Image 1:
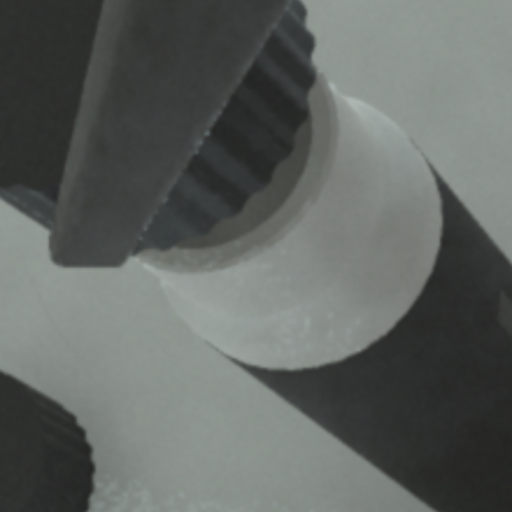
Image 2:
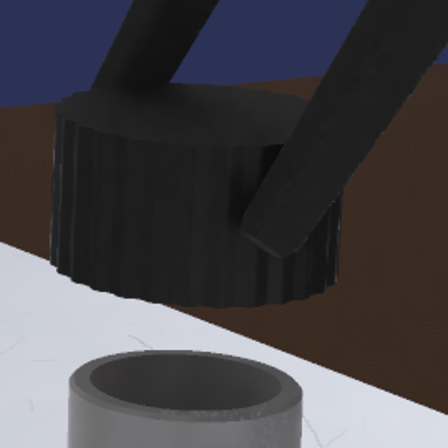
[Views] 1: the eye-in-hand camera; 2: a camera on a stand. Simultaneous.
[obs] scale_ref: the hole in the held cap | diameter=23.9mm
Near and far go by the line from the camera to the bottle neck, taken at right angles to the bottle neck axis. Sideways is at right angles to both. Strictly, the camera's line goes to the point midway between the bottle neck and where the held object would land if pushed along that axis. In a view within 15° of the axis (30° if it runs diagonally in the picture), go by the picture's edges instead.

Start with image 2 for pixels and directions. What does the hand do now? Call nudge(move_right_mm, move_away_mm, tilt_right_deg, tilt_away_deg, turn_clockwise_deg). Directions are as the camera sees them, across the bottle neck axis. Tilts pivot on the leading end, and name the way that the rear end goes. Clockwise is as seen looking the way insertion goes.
nudge(-0.3, 0.1, -1, 2, 0)
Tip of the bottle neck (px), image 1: (207, 148)
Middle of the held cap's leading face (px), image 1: (150, 93)
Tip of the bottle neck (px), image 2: (185, 381)
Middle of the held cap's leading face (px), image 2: (192, 265)
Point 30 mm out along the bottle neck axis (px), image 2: (194, 85)
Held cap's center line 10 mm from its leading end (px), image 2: (197, 167)
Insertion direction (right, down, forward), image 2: [-0.01, 0.99, 0.16]
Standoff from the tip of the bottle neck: 1.20 cm
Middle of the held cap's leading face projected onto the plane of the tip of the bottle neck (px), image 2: (188, 381)
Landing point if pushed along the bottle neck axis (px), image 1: (210, 150)
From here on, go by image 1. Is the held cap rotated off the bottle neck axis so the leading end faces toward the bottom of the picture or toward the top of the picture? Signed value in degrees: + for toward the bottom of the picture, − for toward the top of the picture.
-1.4
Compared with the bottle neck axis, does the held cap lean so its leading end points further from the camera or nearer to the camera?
Further
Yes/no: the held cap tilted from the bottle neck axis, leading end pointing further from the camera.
Yes
